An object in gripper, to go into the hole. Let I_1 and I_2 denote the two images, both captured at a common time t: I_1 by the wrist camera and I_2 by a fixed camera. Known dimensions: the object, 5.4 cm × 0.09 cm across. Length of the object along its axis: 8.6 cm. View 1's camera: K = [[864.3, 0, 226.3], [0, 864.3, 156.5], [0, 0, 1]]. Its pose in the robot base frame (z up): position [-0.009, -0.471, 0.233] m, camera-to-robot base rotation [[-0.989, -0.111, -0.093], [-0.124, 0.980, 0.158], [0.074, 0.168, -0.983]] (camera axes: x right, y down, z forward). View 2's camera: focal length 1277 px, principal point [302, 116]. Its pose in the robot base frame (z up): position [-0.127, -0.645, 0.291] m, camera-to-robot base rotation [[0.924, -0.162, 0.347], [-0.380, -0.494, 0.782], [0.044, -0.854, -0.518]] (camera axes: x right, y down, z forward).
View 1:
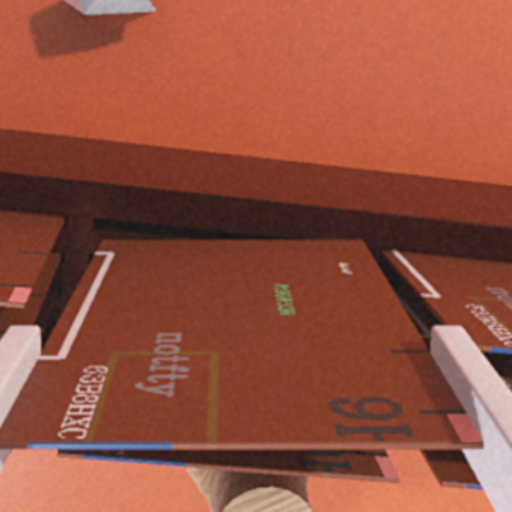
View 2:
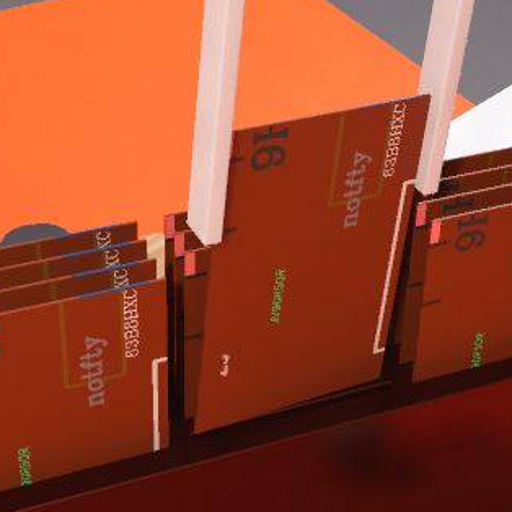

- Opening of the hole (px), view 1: [225, 238]
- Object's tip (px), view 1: [232, 242]
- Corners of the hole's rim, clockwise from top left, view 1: [95, 219], [353, 246], [352, 256], [94, 229]
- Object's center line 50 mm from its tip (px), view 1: [235, 328]
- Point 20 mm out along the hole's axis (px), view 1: [233, 266]
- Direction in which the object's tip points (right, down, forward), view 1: [0.00, -0.16, 0.99]
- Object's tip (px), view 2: [290, 404]
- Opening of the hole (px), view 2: [294, 409]
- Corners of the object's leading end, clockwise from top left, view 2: [198, 430], [373, 377], [375, 379], [200, 433]
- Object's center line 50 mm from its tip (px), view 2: [312, 244]
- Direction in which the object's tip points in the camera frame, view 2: [-0.11, 0.87, 0.49]
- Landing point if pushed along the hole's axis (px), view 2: [289, 410]
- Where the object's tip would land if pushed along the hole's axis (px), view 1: [231, 239]
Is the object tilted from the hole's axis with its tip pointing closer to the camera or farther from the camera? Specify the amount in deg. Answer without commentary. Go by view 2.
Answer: Closer, 2°
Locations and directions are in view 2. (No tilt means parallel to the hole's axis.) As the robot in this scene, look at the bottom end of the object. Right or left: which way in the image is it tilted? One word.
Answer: left
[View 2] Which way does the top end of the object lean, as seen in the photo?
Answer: Right
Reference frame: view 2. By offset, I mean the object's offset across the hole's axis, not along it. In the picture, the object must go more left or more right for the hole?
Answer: More right
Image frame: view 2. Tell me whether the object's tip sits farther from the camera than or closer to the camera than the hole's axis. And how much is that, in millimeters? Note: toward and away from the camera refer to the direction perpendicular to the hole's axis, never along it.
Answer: Closer, 0.4 mm
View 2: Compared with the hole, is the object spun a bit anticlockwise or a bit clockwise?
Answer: anticlockwise
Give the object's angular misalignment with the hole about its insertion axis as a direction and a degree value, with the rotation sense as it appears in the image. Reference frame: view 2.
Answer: anticlockwise 7 deg
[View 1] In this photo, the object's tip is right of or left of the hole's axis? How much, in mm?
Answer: Right, 1.1 mm
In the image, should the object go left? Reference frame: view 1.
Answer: Yes
